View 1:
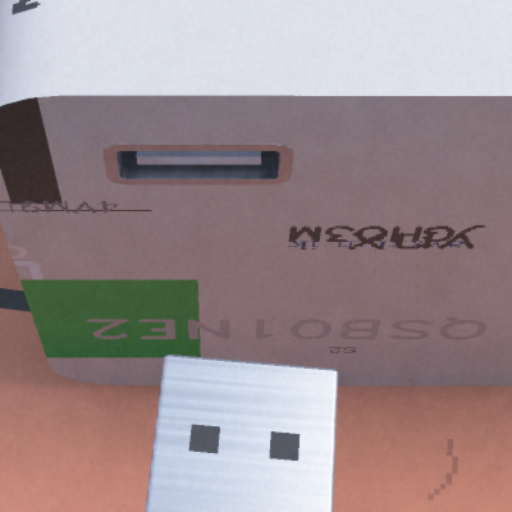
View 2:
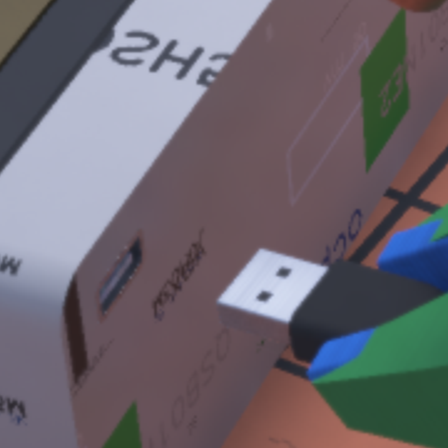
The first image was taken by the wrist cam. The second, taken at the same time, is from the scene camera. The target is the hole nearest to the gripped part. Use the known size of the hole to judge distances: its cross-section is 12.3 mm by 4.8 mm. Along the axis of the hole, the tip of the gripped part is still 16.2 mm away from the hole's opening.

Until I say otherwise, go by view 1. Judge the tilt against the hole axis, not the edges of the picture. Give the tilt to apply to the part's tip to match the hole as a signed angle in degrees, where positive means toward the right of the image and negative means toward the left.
-5°

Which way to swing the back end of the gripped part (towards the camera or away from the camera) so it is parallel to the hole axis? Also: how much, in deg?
away, 4°

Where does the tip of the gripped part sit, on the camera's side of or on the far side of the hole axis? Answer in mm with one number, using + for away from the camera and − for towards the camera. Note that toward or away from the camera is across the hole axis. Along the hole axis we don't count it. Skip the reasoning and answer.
-0.2
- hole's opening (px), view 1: (198, 164)
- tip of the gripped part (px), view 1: (250, 372)
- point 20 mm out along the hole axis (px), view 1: (196, 428)
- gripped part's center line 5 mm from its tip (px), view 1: (244, 443)
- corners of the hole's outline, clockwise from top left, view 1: (116, 150), (280, 150), (278, 178), (120, 178)
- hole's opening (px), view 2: (120, 275)
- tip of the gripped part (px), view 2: (240, 286)
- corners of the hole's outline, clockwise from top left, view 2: (139, 234), (142, 260), (101, 317), (98, 291)
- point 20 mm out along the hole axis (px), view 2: (253, 312)
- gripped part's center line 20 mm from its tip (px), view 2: (367, 323)
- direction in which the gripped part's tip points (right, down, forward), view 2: [-0.92, -0.26, 0.30]
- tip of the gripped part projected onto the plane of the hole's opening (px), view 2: (132, 257)
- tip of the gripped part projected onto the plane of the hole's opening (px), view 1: (248, 163)

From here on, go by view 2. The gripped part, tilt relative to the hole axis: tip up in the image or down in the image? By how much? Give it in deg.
up, 1°

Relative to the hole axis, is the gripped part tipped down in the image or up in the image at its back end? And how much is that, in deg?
down, 1°

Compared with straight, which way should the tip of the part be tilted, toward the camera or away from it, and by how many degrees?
Toward the camera, 7°
